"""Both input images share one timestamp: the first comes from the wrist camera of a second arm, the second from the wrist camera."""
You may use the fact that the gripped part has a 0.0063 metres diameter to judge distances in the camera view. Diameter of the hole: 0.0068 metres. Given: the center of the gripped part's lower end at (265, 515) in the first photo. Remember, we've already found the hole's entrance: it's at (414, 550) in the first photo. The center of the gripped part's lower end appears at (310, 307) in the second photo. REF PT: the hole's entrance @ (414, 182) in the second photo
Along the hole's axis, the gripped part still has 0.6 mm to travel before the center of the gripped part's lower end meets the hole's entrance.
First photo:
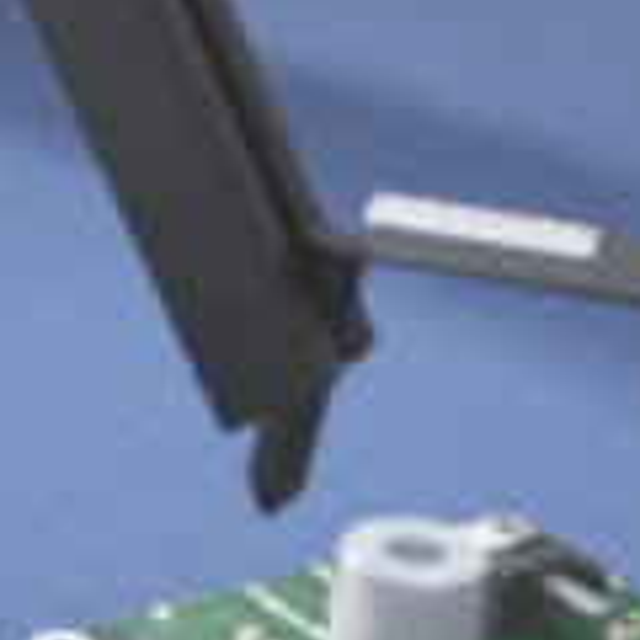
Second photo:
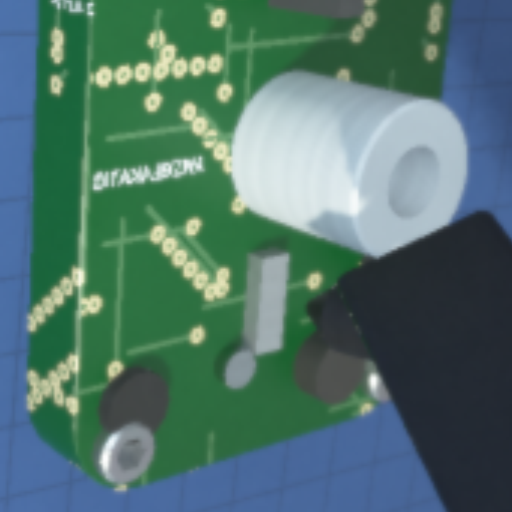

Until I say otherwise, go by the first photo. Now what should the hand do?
Tilt the gripped part's back end 8° to the left and 4° toward the viewer, pivoting on its leading end. Shift the gripped part 15.3 mm to the right and 2.8 mm toward the viewer. Then guide it straight in.
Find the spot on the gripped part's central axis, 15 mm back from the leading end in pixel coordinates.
(302, 378)
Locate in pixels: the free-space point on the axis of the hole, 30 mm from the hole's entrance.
(452, 267)
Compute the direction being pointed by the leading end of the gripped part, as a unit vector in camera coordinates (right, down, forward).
[-0.26, 0.86, 0.43]
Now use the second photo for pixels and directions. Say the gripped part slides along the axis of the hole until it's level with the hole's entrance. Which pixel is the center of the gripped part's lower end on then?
(305, 305)
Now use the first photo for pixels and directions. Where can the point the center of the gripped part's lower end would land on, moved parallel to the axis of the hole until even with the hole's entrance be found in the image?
(265, 520)
